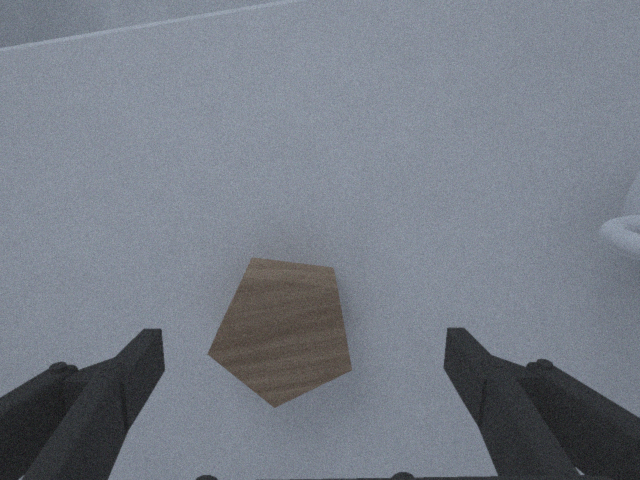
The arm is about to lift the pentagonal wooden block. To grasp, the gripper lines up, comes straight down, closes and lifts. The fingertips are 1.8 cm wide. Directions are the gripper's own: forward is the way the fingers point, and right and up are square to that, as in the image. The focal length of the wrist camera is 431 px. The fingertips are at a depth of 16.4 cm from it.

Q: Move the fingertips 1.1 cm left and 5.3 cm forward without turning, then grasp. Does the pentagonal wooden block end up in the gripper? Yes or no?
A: Yes

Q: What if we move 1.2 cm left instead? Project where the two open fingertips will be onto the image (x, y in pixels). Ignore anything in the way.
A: (130, 350) and (413, 348)

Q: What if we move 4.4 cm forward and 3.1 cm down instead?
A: (197, 362) and (412, 360)
